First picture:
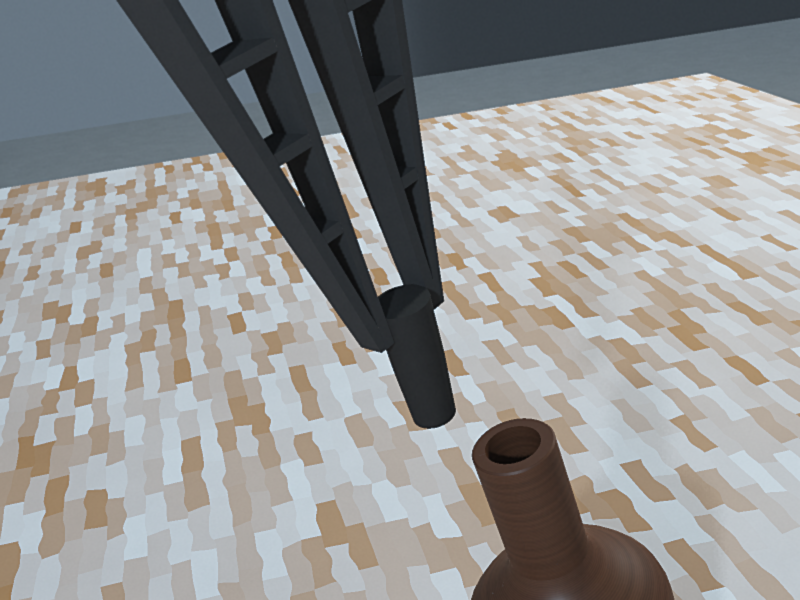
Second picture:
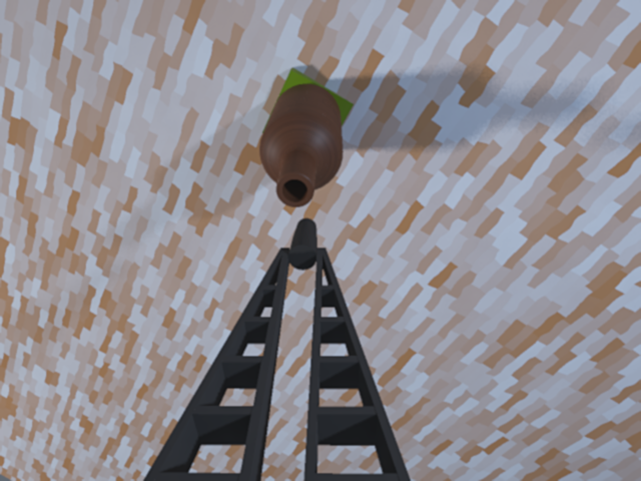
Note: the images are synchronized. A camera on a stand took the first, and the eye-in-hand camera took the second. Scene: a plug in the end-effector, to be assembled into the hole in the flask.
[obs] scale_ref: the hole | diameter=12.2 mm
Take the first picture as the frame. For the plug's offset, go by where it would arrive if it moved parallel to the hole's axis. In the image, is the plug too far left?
Yes

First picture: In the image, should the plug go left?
No

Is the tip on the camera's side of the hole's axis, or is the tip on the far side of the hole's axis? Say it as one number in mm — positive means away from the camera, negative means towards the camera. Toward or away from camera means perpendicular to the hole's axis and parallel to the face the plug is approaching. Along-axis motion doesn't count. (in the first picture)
9.0

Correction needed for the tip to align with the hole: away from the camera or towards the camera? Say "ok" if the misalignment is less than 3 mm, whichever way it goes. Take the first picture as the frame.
towards

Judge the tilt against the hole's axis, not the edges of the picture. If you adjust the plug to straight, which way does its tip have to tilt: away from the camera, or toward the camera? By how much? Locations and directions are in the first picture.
Toward the camera, 4 degrees

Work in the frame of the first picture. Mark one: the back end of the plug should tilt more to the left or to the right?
left

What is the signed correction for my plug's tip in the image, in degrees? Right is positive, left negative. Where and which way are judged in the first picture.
4°
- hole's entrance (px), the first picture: (512, 444)
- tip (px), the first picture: (434, 413)
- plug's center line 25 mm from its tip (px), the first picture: (406, 320)
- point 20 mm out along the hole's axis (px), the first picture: (486, 369)
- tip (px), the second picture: (306, 227)
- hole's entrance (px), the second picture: (295, 190)
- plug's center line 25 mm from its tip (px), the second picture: (303, 252)
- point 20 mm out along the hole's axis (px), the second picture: (291, 211)
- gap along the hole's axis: 8.0 mm
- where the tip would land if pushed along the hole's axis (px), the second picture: (307, 218)
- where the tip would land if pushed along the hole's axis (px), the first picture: (445, 442)

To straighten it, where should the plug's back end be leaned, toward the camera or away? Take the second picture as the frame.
It should be leaned away from the camera.

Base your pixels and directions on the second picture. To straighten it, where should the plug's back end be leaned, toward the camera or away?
It should be leaned away from the camera.

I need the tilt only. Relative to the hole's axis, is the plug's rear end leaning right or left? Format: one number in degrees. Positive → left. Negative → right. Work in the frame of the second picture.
1

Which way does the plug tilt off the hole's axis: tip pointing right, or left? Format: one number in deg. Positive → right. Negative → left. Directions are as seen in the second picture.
1
